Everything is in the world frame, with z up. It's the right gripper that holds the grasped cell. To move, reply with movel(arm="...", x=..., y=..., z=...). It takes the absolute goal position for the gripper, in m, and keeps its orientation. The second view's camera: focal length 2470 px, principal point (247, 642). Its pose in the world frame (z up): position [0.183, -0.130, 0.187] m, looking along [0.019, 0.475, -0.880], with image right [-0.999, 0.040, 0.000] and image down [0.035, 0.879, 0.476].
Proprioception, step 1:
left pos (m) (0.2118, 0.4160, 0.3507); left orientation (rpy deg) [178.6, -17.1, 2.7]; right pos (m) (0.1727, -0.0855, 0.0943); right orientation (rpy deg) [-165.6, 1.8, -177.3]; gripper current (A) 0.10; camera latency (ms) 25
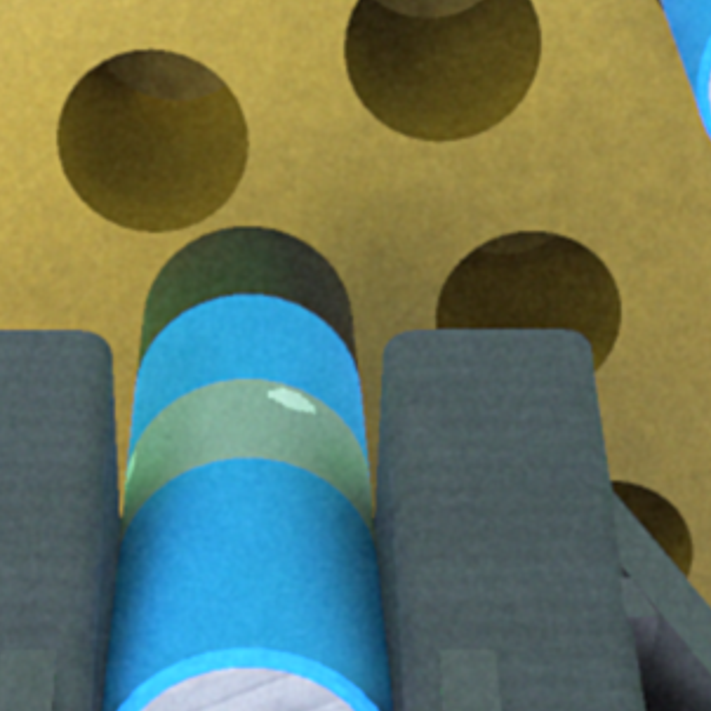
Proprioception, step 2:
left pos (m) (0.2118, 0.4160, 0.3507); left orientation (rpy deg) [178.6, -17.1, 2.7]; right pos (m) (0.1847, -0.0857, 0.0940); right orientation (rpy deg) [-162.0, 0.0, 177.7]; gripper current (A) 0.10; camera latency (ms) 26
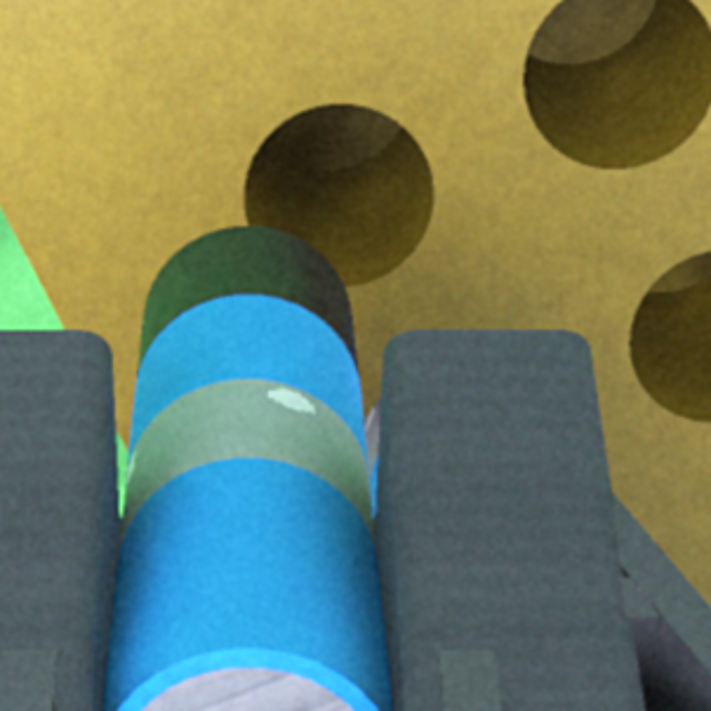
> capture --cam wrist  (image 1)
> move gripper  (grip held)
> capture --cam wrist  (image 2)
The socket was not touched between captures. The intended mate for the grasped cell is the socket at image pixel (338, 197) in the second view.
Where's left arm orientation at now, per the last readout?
[178.6, -17.1, 2.7]

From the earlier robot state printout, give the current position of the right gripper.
(0.1847, -0.0857, 0.0940)

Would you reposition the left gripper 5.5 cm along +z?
movel(arm="left", x=0.2118, y=0.4160, z=0.4057)

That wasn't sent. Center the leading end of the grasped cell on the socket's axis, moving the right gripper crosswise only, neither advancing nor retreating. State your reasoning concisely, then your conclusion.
Now at (0.1847, -0.0857, 0.0940)
Move by (-0.0052, 0.0005, 0.0000)
x: 0.1847 - 0.0052 = 0.1795
y: -0.0857 + 0.0005 = -0.0852
z: 0.0940 + 0.0000 = 0.0940
=> movel(arm="right", x=0.1795, y=-0.0852, z=0.0940)
